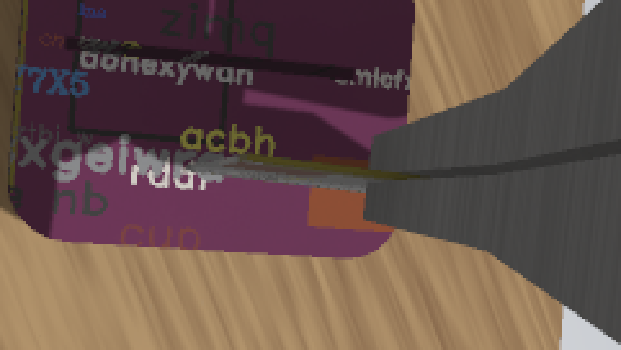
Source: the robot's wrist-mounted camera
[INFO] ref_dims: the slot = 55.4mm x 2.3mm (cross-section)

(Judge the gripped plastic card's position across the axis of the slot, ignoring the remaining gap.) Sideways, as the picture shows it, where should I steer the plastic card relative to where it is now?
Further left
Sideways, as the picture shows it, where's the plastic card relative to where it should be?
Too far right
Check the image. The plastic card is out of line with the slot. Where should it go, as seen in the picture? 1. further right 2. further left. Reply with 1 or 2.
2
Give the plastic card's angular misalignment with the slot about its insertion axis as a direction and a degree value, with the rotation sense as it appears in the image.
clockwise 2.6 deg
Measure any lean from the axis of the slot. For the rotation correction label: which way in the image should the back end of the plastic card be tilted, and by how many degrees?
Right, 3.0°
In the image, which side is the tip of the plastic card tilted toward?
Right
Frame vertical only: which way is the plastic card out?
Toward the bottom
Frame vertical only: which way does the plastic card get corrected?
Toward the top
